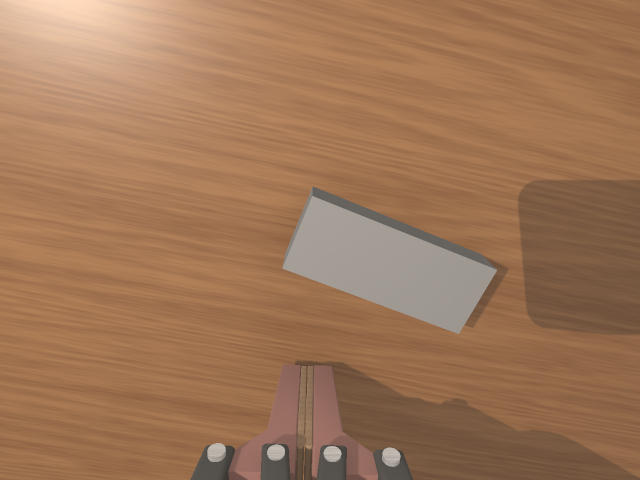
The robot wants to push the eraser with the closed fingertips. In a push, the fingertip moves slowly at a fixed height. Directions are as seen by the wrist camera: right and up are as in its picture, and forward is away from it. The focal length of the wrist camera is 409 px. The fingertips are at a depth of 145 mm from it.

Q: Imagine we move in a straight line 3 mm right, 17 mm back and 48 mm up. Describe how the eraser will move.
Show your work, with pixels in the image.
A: The push goes from [306, 381] to [315, 245].
In the image, it goes mostly up.
The center of mass is at [386, 260].
The push's line passes left of the center of mass.
Pushing up, left of the center of mass, turns it clockwise.
Answer: It slides, and turns clockwise by about 30° (seen from above).

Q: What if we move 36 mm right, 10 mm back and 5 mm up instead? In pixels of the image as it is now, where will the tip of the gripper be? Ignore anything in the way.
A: [414, 378]

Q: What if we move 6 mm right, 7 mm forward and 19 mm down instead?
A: [323, 426]
